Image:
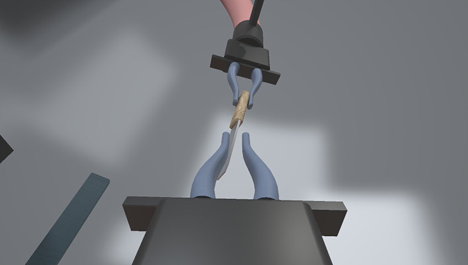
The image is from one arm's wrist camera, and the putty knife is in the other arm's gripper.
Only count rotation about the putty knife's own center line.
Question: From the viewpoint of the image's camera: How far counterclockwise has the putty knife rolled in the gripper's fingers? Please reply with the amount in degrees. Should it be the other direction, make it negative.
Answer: -11

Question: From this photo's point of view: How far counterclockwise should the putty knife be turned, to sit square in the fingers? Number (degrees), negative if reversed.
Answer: 11
